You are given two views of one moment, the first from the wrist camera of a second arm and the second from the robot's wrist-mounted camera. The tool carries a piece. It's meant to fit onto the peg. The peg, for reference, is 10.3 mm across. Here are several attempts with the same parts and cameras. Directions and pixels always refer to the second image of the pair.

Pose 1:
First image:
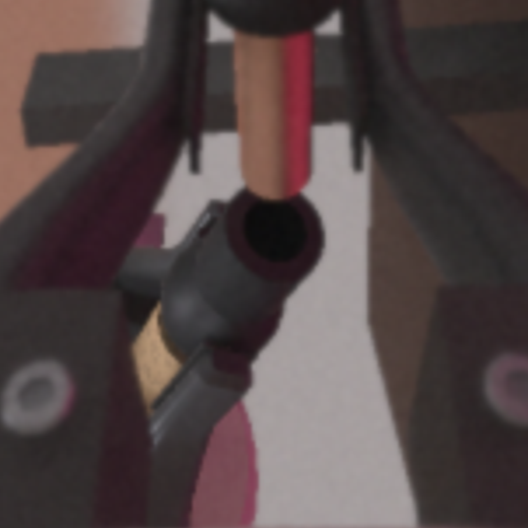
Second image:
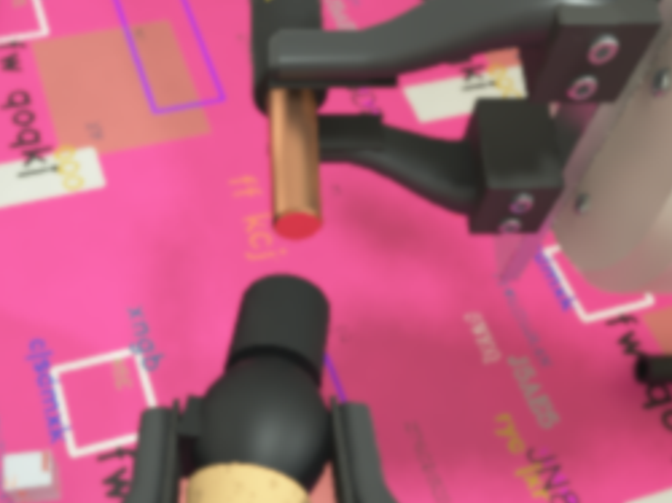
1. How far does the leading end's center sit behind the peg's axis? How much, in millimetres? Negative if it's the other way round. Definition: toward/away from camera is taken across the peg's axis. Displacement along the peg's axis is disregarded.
-0.5
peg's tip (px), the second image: (297, 226)
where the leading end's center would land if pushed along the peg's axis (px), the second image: (281, 226)
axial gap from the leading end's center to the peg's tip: 18.6 mm

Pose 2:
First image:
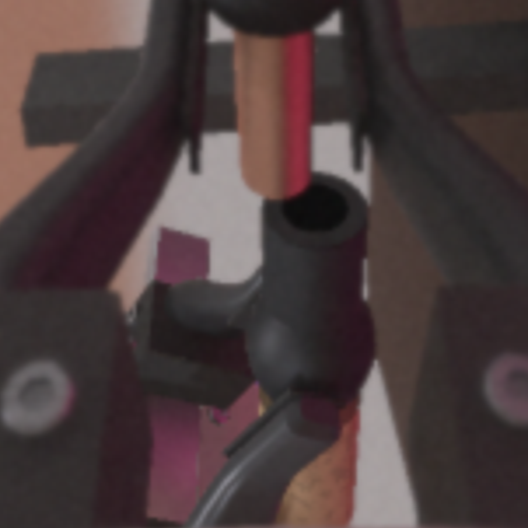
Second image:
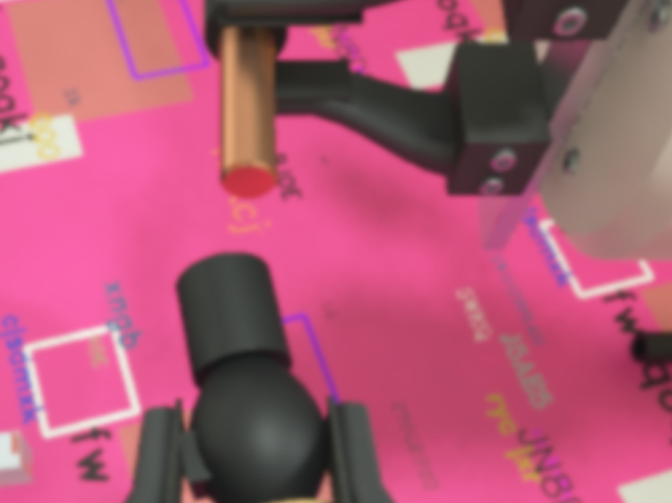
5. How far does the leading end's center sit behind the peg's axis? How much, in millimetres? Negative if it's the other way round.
6.1
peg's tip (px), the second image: (248, 183)
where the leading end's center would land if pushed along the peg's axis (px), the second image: (222, 205)
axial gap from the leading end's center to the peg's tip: 15.6 mm
